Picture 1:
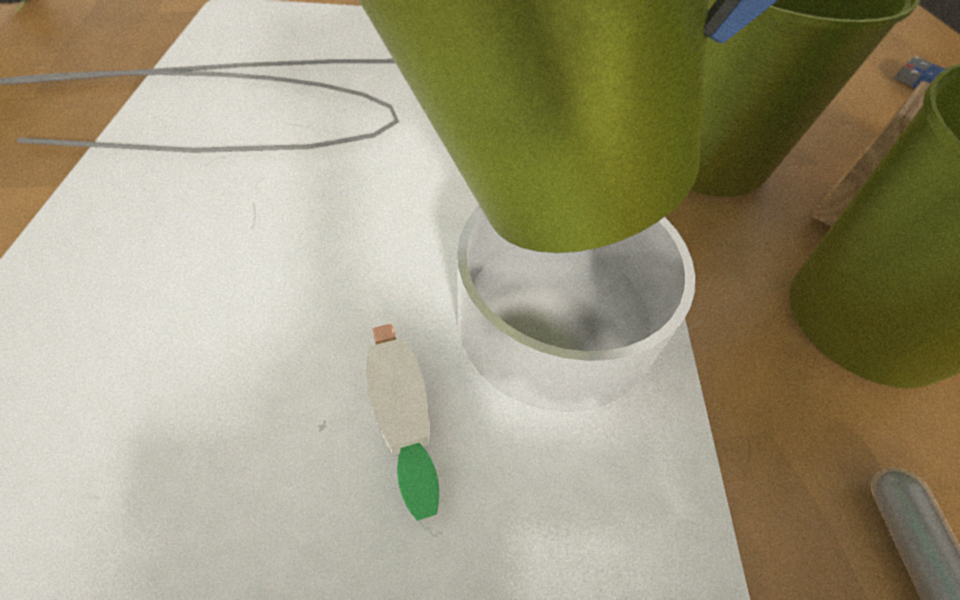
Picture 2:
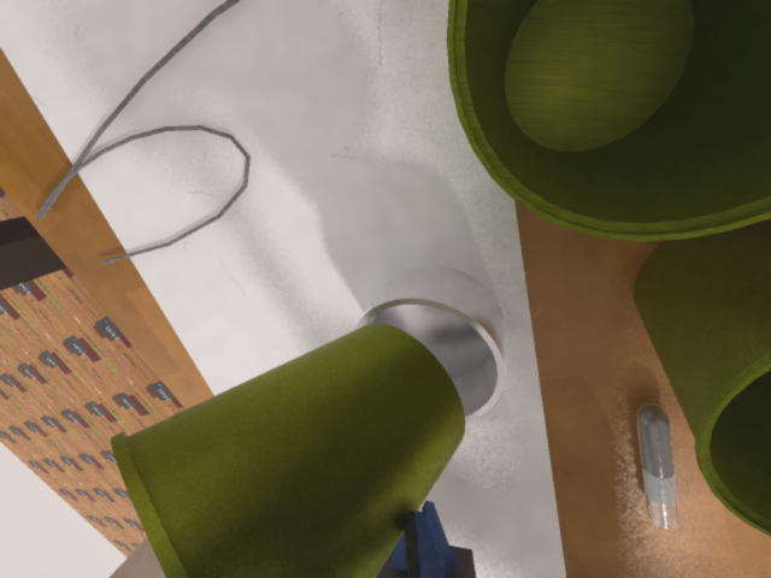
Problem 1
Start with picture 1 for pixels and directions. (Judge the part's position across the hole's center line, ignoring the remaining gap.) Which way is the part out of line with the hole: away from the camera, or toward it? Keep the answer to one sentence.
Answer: It is out of line away from the camera.
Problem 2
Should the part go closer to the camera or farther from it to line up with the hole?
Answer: Closer
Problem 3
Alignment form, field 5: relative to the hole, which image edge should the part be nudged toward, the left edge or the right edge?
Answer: Right edge
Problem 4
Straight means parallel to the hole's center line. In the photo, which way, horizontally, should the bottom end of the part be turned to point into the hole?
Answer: Left
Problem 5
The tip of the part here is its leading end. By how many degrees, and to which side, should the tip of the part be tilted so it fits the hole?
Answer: 24° to the left
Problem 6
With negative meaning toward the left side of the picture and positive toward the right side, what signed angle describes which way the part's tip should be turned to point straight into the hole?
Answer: -24°
